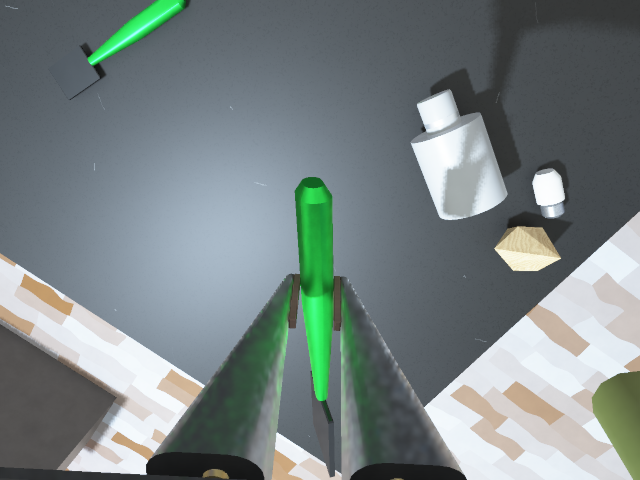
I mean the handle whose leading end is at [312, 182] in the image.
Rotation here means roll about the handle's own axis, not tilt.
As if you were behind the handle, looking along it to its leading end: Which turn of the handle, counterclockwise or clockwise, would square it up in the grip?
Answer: counterclockwise
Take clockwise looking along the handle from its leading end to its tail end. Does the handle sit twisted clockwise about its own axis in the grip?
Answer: no
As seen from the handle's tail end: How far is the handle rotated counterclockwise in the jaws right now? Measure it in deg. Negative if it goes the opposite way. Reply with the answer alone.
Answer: -17
